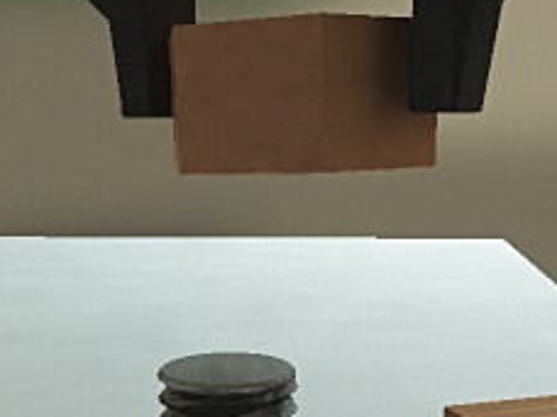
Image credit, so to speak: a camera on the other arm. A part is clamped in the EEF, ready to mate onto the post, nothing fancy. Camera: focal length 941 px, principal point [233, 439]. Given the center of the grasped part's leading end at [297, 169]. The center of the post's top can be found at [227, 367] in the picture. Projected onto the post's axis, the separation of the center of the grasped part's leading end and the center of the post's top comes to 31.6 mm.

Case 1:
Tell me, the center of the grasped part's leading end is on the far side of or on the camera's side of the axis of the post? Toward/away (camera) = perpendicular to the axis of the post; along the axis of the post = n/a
far side

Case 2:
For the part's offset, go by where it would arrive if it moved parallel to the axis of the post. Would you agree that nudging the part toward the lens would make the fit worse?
No

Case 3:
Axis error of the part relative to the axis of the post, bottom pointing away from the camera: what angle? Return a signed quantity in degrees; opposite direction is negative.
-1

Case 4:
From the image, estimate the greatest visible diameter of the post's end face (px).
130 px

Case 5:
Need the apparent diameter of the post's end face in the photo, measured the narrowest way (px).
32 px

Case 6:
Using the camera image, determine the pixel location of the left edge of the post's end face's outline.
[162, 367]

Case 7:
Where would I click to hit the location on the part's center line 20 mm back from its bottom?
[296, 34]

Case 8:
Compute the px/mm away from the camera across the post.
1.5

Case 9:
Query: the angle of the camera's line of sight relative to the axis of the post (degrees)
76°

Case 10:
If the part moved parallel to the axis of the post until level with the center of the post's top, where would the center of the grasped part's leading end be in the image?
[295, 361]

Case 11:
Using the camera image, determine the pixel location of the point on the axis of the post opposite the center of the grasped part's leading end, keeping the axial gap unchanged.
[224, 171]

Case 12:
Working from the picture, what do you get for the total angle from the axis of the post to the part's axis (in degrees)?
1°
